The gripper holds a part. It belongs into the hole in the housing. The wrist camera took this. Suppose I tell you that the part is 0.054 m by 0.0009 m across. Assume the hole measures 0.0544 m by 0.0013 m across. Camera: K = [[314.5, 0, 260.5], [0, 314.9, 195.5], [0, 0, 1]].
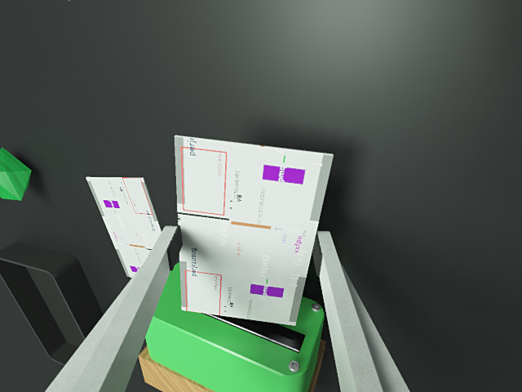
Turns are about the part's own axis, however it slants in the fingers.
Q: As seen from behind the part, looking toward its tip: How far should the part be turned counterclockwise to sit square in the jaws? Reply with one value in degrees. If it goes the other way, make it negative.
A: 4

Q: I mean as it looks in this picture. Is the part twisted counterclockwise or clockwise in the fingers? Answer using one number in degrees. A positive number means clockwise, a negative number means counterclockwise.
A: 4
